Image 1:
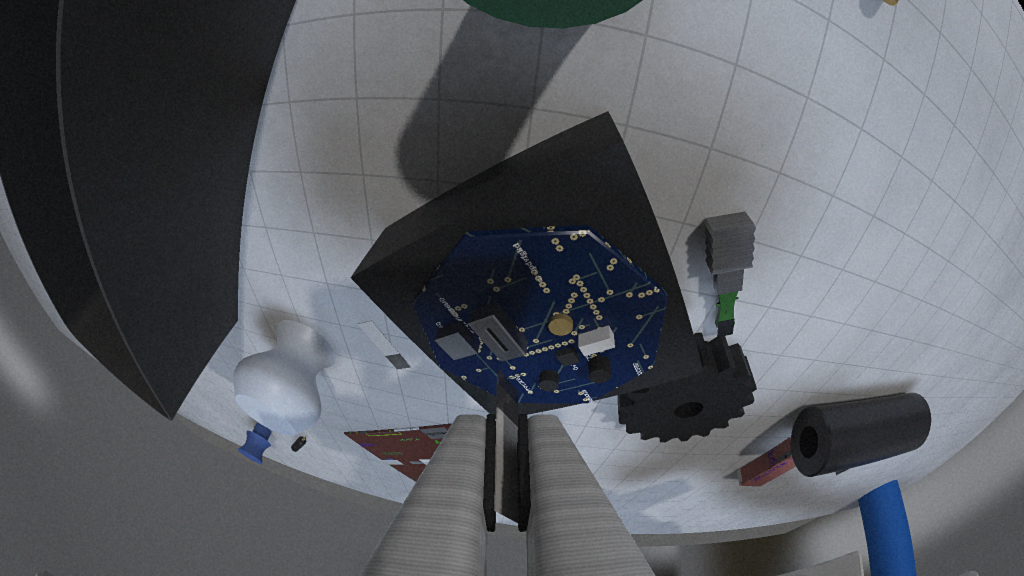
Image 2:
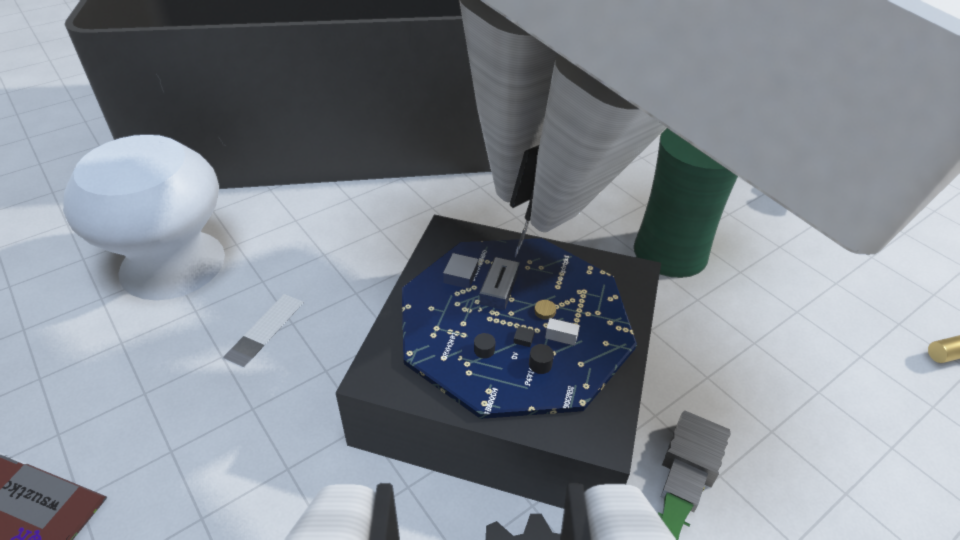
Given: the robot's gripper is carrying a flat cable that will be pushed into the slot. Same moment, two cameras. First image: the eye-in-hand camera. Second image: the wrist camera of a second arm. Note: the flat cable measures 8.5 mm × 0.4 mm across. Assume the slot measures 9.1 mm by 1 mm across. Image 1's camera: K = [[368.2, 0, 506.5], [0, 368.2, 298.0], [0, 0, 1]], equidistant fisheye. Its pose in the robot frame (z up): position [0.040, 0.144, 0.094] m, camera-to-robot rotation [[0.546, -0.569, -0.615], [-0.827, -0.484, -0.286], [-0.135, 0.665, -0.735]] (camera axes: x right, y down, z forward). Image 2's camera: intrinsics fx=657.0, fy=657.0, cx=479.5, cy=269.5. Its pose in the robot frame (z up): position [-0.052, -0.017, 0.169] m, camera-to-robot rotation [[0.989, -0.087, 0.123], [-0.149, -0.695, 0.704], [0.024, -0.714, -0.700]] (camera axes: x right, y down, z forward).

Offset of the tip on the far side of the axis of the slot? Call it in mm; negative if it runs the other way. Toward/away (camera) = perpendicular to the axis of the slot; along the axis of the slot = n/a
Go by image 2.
-1
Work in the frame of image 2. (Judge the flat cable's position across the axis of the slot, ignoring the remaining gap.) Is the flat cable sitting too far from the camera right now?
No
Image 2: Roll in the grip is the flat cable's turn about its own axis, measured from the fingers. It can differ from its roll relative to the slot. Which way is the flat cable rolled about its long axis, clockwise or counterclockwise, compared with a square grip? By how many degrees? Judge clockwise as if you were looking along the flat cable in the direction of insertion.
29° counterclockwise
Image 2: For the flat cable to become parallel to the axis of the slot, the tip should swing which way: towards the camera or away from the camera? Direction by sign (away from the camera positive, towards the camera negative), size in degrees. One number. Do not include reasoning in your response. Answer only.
-2
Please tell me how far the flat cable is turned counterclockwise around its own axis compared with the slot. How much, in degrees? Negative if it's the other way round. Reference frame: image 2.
-2
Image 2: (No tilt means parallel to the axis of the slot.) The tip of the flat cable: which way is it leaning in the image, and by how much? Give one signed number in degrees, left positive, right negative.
9°
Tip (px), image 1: (507, 380)
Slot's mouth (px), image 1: (497, 341)
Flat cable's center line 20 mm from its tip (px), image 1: (507, 461)
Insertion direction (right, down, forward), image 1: [0.13, -0.66, 0.73]
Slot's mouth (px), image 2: (500, 276)
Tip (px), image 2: (519, 247)
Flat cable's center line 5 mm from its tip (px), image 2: (523, 234)
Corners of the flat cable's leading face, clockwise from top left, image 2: (522, 237), (524, 237), (515, 257), (514, 256)
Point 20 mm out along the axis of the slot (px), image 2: (503, 224)
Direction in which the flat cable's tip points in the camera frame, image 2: [-0.18, 0.67, 0.72]
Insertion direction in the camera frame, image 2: [-0.02, 0.71, 0.70]
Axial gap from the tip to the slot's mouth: 13 mm
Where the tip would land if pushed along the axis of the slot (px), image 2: (516, 280)
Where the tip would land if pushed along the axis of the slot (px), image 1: (515, 336)
